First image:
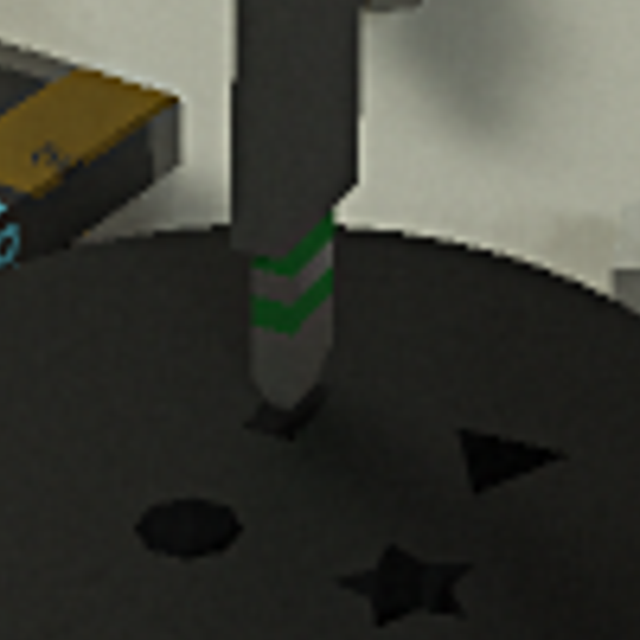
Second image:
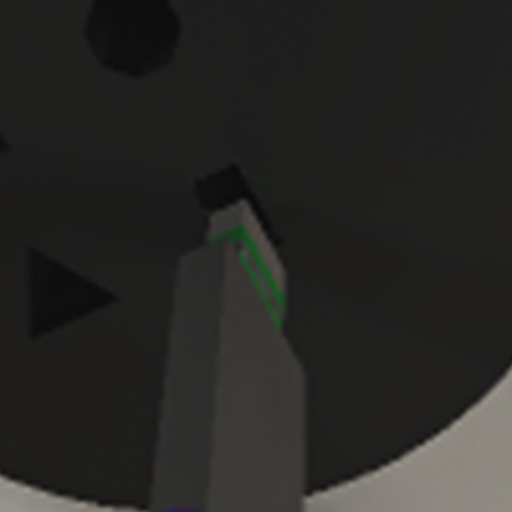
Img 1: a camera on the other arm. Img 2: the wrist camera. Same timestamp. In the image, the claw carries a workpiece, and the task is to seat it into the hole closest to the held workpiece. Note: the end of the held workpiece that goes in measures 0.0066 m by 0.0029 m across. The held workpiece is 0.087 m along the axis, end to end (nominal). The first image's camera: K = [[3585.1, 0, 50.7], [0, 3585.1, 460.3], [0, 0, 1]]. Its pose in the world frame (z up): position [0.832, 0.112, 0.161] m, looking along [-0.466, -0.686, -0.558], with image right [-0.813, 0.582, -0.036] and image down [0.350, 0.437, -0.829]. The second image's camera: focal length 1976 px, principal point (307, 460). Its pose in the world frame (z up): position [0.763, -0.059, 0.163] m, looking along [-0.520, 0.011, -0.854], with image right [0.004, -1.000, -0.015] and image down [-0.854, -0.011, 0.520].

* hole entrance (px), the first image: (289, 406)
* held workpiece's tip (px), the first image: (291, 393)
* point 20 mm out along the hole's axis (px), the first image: (289, 156)
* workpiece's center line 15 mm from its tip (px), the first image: (295, 205)
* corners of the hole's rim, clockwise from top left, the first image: (286, 374), (336, 386), (292, 440), (241, 427)
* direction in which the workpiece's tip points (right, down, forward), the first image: [0.02, 0.85, 0.53]
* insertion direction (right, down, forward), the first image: [0.04, 0.83, 0.56]
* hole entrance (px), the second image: (236, 213)
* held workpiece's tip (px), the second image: (248, 226)
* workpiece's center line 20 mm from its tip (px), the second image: (240, 357)
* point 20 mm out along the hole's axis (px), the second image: (222, 335)
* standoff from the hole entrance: 0.2 mm
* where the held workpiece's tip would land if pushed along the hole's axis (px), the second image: (248, 225)
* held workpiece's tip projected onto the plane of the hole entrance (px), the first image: (291, 396)
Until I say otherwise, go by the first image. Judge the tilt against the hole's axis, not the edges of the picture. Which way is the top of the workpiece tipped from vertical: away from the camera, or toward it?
away
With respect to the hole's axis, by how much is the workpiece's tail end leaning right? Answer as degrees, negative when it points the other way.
0.9
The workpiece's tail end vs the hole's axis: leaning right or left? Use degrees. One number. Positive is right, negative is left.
0.9
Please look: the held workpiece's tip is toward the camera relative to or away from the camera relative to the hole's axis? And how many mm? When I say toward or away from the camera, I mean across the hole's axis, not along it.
away, 1.3 mm
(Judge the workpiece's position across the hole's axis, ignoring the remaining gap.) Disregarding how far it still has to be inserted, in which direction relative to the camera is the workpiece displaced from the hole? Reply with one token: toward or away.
away
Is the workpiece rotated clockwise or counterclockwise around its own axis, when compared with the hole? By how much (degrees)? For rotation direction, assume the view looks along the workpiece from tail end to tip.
clockwise, 1.0 degrees
